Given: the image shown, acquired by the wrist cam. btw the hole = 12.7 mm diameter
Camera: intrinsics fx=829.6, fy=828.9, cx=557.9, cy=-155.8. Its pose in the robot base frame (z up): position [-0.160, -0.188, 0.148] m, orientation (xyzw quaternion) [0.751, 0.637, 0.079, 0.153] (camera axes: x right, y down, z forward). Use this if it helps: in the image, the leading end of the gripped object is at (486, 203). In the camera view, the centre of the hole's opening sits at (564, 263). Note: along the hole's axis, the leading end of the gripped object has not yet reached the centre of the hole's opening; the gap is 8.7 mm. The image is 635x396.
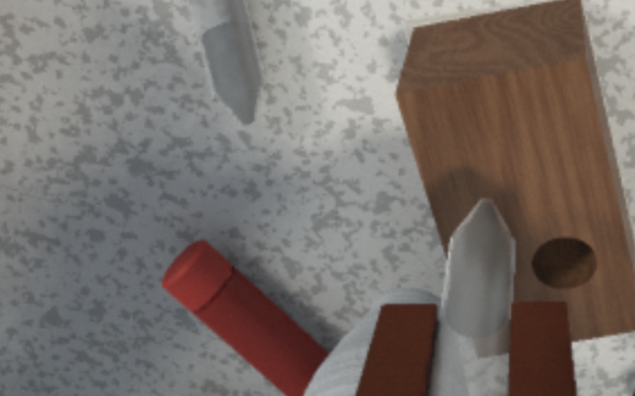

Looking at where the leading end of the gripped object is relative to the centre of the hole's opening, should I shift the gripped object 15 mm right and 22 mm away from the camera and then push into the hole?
Yes. It's already straight, so go ahead.
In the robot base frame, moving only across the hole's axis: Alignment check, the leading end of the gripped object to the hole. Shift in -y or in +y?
+y
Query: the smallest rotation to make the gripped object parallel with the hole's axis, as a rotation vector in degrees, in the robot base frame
[0, 0, 0]
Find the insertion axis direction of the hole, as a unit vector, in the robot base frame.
[0.00, -0.10, -1.00]
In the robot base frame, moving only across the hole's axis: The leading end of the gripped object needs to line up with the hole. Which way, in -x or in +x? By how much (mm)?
+x, 24 mm
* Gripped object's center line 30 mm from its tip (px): (472, 359)
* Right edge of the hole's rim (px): (597, 263)
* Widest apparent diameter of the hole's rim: 66 px
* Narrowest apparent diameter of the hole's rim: 52 px
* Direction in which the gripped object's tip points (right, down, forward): [-0.02, -0.31, 0.95]
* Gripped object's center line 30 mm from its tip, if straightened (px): (472, 359)
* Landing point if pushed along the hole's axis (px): (489, 169)
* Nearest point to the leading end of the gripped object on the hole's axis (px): (565, 301)
